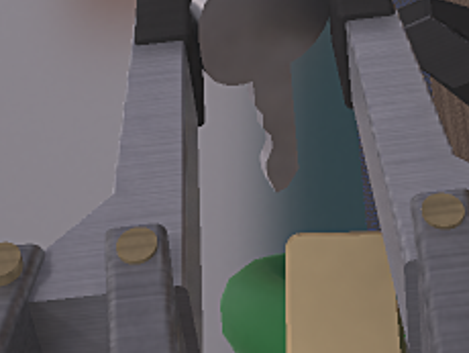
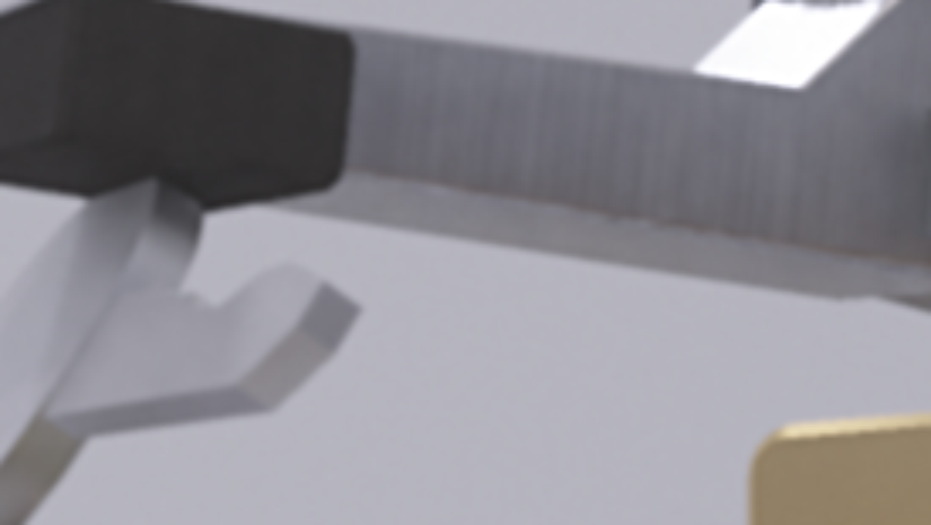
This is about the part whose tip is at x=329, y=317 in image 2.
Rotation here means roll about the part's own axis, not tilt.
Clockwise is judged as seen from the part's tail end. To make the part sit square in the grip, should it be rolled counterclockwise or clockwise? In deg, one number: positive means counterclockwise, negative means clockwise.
-26.9
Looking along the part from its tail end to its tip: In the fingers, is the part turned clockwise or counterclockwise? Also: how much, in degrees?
26.9 degrees counterclockwise
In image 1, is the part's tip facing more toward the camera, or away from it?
Away
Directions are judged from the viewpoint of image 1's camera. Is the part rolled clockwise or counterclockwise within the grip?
Counterclockwise
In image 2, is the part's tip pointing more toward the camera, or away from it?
Toward
